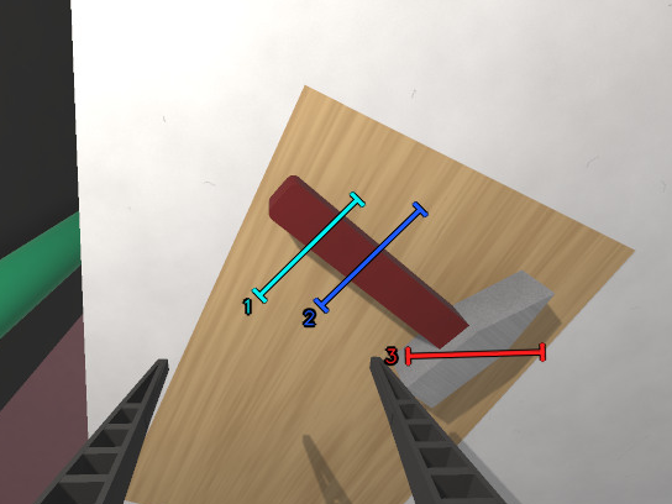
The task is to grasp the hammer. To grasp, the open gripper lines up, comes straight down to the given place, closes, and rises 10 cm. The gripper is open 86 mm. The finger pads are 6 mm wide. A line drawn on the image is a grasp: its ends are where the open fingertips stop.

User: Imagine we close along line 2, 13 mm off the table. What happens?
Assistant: It swings in the fingers, since they grip too far from its center of mass.
